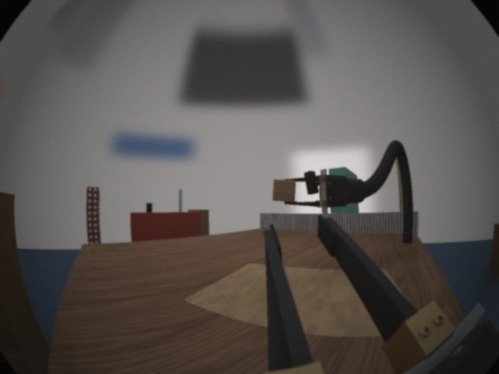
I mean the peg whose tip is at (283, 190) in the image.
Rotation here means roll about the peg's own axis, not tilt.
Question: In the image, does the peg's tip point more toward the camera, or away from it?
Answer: Toward
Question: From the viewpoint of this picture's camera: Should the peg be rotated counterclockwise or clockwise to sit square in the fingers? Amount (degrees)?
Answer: Counterclockwise, 6°
